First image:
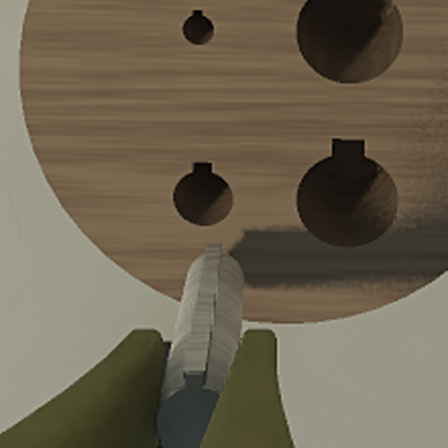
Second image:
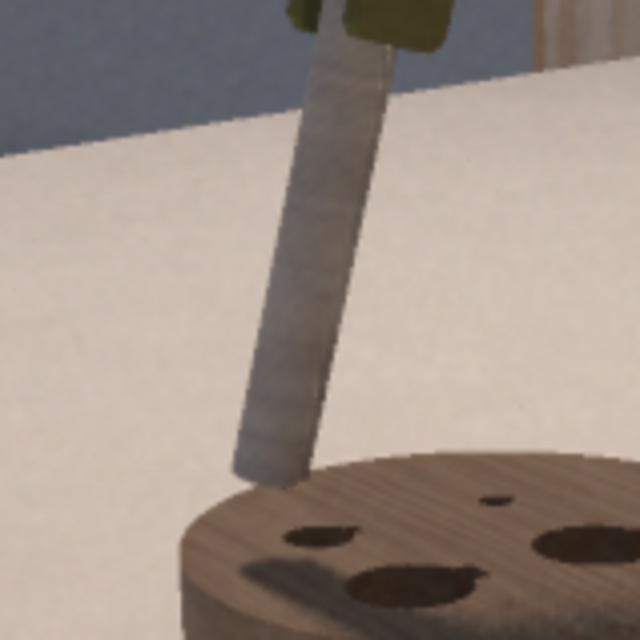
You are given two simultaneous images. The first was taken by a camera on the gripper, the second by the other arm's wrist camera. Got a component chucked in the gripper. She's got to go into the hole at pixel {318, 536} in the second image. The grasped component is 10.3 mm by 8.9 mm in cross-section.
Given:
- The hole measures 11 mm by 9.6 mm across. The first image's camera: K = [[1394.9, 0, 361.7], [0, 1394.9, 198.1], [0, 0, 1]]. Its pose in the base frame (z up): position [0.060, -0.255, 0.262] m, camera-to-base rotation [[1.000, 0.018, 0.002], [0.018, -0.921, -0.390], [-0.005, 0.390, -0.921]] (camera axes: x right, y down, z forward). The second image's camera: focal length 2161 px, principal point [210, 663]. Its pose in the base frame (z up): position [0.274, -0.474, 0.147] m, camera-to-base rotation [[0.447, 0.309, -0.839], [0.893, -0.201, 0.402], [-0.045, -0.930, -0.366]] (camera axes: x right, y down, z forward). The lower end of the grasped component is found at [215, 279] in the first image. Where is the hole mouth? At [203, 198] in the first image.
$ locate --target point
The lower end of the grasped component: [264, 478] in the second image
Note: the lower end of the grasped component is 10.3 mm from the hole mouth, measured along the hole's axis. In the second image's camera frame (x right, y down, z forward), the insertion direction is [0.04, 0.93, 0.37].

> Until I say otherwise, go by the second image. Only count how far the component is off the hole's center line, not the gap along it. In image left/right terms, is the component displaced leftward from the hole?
Yes
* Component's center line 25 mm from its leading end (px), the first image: [209, 321]
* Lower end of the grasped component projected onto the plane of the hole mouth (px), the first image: [222, 251]
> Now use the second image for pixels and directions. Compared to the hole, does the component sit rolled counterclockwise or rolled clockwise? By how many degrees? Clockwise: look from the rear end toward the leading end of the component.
Counterclockwise, 1.1°
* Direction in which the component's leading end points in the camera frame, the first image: [-0.07, -0.18, 0.98]
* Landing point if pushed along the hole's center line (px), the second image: [267, 555]
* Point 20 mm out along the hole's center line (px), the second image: [314, 388]
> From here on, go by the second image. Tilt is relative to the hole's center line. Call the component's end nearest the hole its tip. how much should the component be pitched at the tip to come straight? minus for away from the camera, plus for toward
-2.4°
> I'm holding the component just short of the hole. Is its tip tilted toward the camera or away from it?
Toward the camera.
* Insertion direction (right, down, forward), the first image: [0.00, -0.39, 0.92]
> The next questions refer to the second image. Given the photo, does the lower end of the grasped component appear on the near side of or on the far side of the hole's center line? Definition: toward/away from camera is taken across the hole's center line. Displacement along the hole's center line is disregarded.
Near side
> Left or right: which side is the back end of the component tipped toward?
Right
